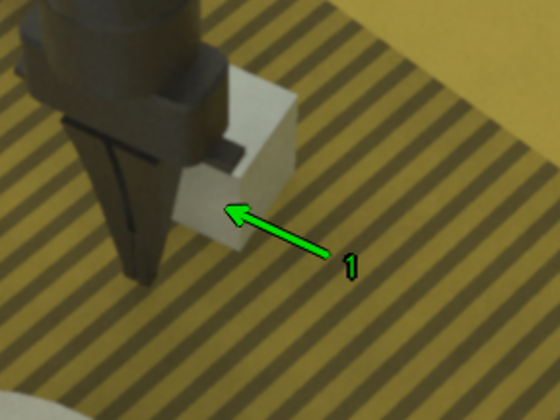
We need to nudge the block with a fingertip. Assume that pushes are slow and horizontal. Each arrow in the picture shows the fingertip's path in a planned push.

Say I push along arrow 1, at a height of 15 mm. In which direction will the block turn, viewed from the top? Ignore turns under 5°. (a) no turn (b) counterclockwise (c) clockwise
c

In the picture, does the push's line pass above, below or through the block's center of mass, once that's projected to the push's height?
Below it

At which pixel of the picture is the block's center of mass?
(229, 156)

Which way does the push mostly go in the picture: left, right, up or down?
left
